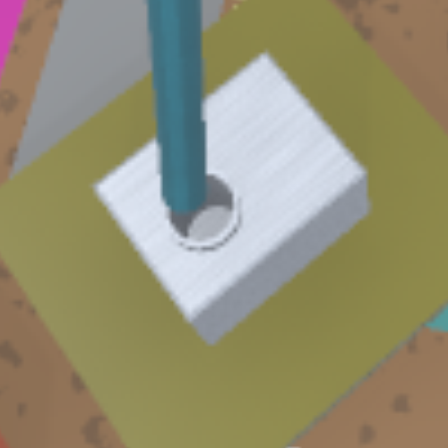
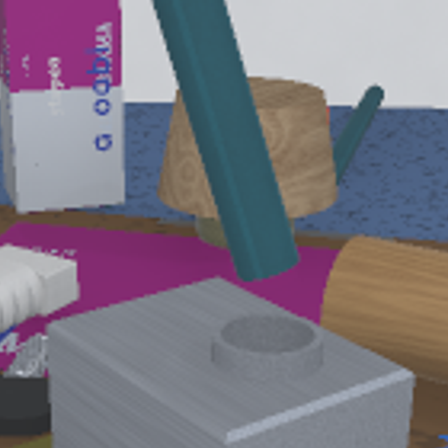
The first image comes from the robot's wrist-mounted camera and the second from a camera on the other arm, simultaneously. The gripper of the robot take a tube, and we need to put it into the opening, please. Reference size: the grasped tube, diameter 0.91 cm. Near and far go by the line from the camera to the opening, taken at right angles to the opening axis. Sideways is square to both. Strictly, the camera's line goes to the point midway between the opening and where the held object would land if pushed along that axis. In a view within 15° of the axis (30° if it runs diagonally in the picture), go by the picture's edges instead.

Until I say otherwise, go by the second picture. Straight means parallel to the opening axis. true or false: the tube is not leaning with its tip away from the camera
true
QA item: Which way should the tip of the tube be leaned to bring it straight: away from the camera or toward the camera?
The tip should be leaned 4° away from the camera.
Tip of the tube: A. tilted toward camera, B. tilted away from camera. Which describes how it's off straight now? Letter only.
A
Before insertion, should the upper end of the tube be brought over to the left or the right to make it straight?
right
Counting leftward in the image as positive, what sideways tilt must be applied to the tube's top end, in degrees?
-18°
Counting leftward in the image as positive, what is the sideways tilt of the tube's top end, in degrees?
18°
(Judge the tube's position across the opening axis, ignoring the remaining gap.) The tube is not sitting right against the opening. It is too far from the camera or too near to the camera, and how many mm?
Too near to the camera, by 1.9 mm.
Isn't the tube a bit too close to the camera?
Yes
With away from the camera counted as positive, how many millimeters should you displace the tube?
1.9 mm
